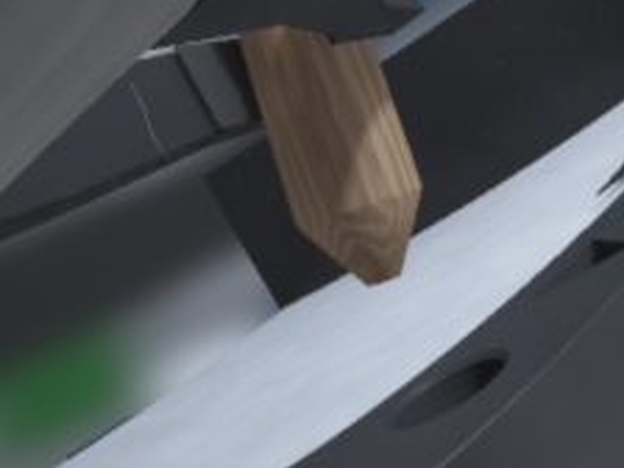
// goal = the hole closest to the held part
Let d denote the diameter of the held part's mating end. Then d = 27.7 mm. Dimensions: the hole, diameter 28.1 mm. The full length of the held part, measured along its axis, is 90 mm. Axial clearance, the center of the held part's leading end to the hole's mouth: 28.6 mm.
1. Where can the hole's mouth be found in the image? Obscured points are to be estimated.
(446, 388)

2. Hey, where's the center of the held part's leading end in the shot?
(384, 280)

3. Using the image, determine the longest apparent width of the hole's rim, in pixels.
130 px

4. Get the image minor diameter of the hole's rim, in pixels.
35 px

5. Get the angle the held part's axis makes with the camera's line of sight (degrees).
83°

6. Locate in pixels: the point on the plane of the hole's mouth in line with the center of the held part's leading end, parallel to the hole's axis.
(453, 388)

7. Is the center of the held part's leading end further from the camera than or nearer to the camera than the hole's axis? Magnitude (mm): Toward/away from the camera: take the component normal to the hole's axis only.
Nearer, 2.8 mm

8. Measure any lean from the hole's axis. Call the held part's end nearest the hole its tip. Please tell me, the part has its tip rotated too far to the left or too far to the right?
Too far to the left.

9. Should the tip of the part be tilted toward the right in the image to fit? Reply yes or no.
yes

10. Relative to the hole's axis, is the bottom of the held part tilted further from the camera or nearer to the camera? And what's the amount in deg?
Further, 1°

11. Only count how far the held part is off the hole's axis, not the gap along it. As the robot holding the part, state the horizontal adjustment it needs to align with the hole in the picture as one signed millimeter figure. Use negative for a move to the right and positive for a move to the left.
+1.2 mm

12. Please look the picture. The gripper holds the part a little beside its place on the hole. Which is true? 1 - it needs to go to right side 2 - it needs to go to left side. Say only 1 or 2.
2

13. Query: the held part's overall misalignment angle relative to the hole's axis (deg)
13°
